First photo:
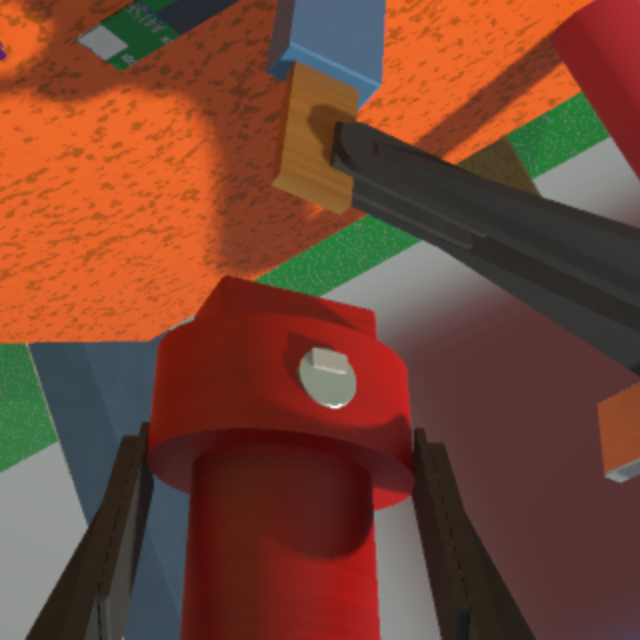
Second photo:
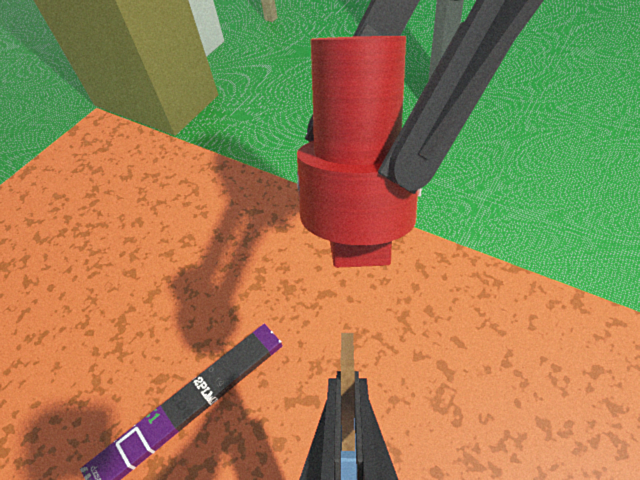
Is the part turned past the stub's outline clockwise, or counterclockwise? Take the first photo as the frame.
counterclockwise
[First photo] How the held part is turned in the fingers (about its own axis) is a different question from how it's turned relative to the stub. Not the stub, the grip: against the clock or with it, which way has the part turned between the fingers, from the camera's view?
with
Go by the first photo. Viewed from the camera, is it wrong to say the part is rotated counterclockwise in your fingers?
Yes
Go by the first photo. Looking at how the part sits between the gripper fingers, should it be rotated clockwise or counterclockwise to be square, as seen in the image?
Counterclockwise
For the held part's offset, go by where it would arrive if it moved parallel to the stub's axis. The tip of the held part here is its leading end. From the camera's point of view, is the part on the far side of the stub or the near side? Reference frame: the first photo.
The near side
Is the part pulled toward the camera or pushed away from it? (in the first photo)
pulled
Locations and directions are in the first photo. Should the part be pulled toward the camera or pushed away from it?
pushed
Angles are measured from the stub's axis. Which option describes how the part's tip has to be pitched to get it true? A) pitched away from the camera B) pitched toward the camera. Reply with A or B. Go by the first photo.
A
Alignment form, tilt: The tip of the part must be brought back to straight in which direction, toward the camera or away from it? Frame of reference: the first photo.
The tip must be brought back 2° away from the camera.
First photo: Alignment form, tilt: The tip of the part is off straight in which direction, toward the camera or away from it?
The tip is off straight by 2° toward the camera.
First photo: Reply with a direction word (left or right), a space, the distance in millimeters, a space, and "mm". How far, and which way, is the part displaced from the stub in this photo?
left 2.5 mm
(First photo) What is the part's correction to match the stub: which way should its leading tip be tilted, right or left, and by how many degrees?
Right, 5 degrees
